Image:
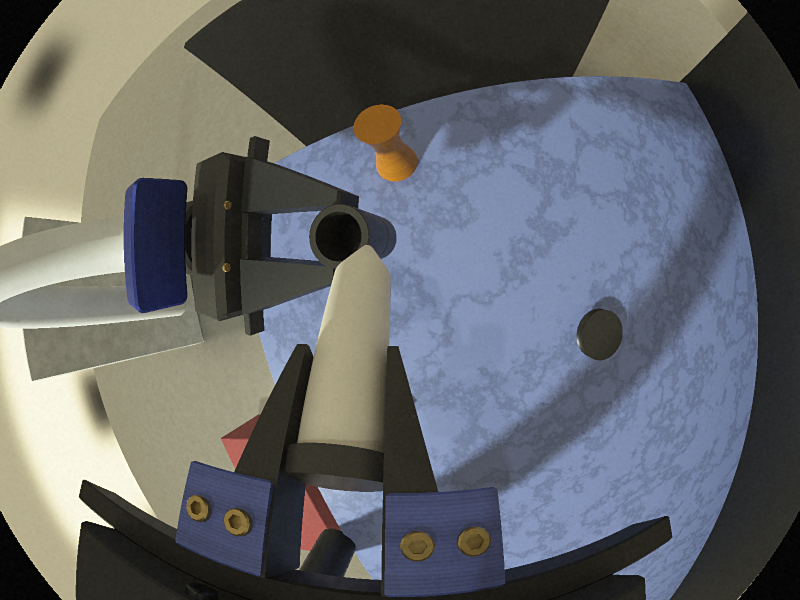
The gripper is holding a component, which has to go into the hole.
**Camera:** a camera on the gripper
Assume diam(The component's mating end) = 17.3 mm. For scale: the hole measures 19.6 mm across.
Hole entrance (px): (337, 236)
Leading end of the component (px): (367, 250)
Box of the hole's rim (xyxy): [315, 211, 361, 261]
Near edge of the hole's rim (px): (361, 235)
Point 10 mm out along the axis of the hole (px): (327, 236)
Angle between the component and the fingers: 0°
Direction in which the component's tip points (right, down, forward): [0.00, -0.70, 0.71]
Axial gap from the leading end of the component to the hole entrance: 0.0096 m
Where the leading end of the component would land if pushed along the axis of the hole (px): (374, 249)
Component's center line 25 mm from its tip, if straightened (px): (340, 253)

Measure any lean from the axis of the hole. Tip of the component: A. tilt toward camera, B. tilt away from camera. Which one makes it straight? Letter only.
A

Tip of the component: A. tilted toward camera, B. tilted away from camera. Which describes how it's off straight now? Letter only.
B

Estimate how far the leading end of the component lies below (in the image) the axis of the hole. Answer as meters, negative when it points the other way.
0.0053

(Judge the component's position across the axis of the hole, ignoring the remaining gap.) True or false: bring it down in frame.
False

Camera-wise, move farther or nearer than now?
Farther

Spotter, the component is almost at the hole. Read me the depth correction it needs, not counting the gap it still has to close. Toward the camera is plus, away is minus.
-14.8 mm

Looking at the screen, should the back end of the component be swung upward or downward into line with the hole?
upward

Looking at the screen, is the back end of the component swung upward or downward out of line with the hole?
downward
